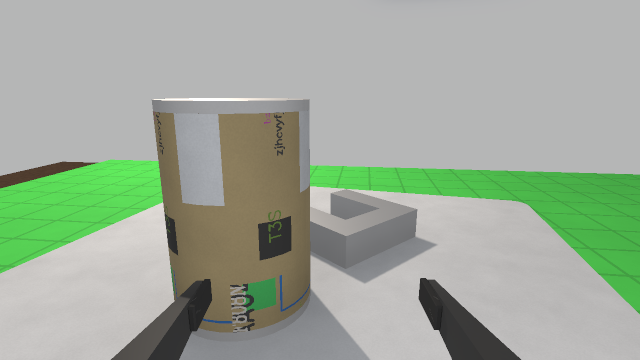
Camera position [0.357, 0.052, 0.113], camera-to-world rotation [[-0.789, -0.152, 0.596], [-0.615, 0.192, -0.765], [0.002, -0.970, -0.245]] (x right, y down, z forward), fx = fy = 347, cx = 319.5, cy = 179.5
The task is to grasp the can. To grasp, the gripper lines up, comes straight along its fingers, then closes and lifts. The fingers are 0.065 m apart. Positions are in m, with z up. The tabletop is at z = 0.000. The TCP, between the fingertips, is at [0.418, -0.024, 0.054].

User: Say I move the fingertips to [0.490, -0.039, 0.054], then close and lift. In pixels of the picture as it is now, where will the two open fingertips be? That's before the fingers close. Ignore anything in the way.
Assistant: [145, 222] and [283, 222]

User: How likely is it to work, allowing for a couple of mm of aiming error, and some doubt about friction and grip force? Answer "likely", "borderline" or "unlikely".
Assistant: unlikely
